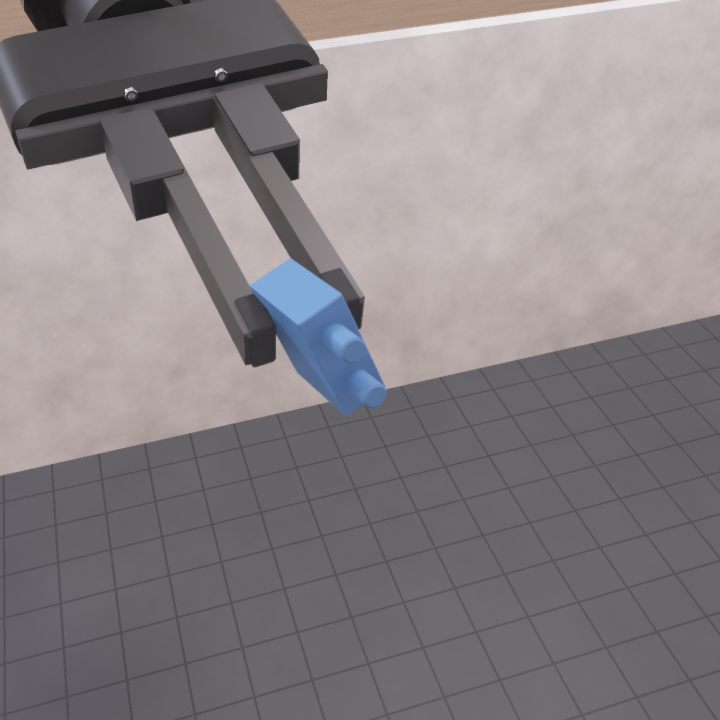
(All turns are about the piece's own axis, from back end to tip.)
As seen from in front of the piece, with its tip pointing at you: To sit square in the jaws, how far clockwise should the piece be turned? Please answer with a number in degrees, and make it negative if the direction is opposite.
+17
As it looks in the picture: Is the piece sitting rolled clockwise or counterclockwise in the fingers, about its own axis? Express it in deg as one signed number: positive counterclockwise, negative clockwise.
+17
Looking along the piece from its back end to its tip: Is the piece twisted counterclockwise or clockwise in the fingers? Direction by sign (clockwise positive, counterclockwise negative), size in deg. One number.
+17
